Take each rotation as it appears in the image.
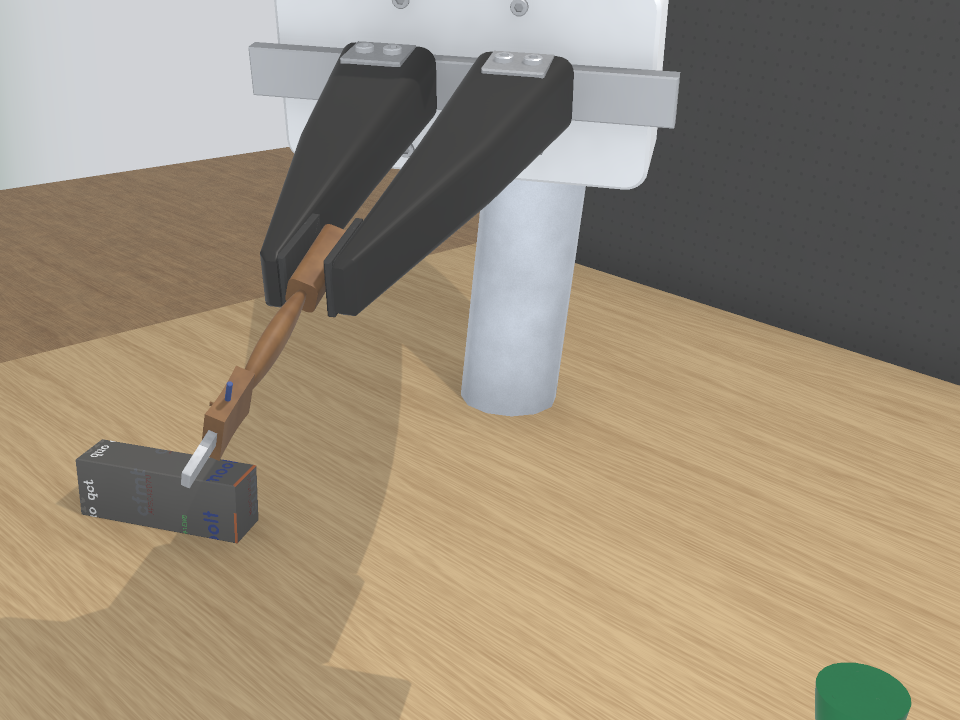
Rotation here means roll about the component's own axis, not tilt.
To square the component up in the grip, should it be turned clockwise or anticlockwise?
anticlockwise

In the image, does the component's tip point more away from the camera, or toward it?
toward

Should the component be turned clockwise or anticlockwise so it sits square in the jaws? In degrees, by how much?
17.6 deg anticlockwise
